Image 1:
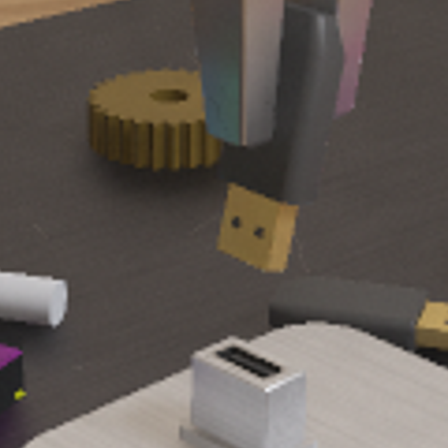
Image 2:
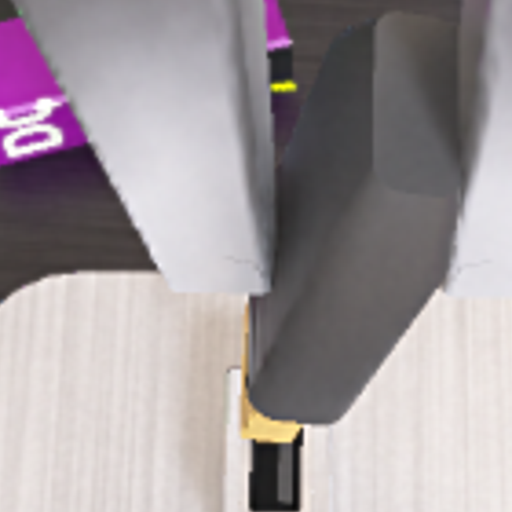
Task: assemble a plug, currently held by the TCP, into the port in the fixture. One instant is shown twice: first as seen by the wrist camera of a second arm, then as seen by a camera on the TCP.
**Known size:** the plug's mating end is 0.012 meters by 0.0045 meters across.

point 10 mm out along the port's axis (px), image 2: [271, 412]
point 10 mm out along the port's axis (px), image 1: [249, 307]
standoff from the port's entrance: 0.019 m
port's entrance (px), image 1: [248, 362]
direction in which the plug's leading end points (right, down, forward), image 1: [-0.20, 0.97, 0.16]
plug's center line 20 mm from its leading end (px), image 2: [325, 271]
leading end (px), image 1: [250, 260]
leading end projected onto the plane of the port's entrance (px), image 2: [276, 452]
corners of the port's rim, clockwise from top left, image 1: [211, 354], [233, 345], [285, 369], [264, 379]
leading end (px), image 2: [267, 374]
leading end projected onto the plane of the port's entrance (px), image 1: [248, 362]
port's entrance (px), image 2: [276, 451]
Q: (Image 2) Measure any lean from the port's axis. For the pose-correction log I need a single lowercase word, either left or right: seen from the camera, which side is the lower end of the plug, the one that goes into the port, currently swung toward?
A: left
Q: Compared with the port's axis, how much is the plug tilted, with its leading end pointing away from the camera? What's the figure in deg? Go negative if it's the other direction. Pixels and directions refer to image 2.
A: 2
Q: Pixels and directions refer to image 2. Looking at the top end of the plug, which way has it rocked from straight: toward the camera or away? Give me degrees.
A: Toward the camera, 2°
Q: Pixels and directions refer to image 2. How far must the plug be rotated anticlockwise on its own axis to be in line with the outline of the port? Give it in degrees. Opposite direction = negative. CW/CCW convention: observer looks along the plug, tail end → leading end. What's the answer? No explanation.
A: 1
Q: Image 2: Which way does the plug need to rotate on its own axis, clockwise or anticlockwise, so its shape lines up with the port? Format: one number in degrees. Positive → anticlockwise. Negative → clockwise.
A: 1
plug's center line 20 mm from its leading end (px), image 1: [274, 142]
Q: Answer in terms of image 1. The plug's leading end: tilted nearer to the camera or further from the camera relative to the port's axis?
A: nearer
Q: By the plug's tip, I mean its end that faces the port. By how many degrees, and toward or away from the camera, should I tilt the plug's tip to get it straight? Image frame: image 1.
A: 10 degrees, away from the camera.
